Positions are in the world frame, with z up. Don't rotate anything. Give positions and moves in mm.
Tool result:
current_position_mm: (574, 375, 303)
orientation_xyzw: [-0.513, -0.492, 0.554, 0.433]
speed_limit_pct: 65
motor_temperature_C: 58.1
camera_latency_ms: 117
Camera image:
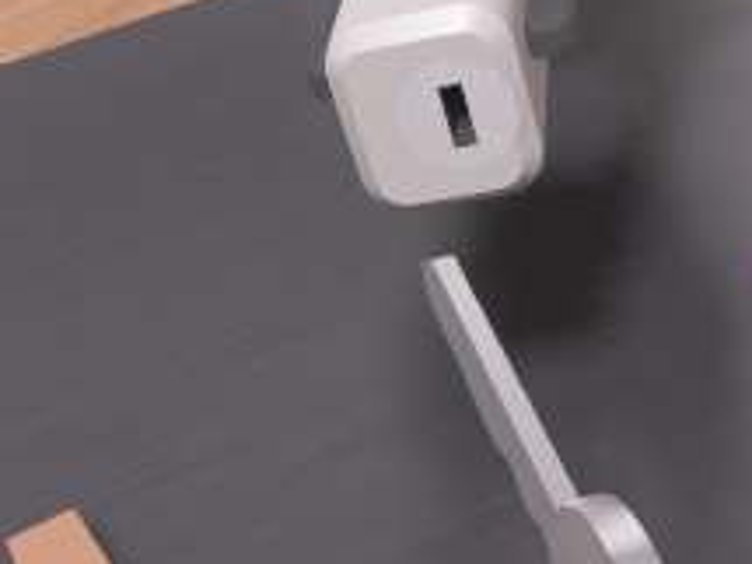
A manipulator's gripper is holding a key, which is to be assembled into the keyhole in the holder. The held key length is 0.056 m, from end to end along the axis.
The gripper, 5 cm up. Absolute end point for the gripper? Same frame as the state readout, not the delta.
(574, 375, 353)
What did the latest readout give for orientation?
[-0.513, -0.492, 0.554, 0.433]
